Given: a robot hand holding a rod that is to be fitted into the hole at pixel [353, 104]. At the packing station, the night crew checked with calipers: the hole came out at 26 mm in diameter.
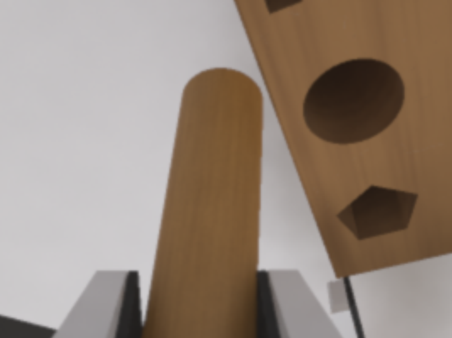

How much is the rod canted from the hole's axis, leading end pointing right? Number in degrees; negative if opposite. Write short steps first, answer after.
Leading end at [222, 102]
50 mm back along its center line: [206, 269]
If it were straight, that would be at [225, 256]
The difference has a component of 23.2 px left
At about 5.05 px/mm, that's 23.2 / 5.05 = 4.6 mm
Its tail end leans asin(4.6 / 50) = 5° that way, so its leading end points right
=> 5
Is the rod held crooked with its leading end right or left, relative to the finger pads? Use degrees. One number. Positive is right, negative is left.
5
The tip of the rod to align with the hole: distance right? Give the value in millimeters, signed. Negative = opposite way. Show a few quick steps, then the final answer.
Leading end at [222, 102], hole at [353, 104]
Gap along the axis ≈ 4.0 mm
Pushed straight in, it lands at [222, 93]
Its miss has a component of 127.8 px left
Scale that way ≈ 3.94 px/mm
Offset = 127.8 / 3.94 = 32.4 mm
=> 32.4
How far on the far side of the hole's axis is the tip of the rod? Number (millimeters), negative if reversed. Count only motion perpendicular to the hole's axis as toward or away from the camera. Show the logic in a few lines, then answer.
Leading end at [222, 102], hole at [353, 104]
Gap along the axis ≈ 4.0 mm
Pushed straight in, it lands at [222, 93]
Its miss has a component of 36.7 px toward the camera
Scale that way ≈ 3.29 px/mm
Offset = 36.7 / 3.29 = 11.2 mm
=> -11.2
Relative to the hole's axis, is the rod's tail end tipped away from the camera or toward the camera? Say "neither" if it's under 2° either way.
away
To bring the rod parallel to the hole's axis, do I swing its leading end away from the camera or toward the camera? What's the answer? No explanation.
away
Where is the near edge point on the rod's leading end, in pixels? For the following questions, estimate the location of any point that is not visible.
[212, 68]
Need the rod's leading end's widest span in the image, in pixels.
82 px
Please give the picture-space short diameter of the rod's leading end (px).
66 px
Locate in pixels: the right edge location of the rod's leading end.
[263, 96]
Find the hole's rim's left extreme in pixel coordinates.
[303, 114]
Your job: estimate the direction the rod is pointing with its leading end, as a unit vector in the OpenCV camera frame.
[0.08, -0.83, 0.56]
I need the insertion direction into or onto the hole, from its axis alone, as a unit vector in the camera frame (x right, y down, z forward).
[0.00, -0.78, 0.63]
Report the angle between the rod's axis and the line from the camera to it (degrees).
39°
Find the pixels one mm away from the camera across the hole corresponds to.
3.2
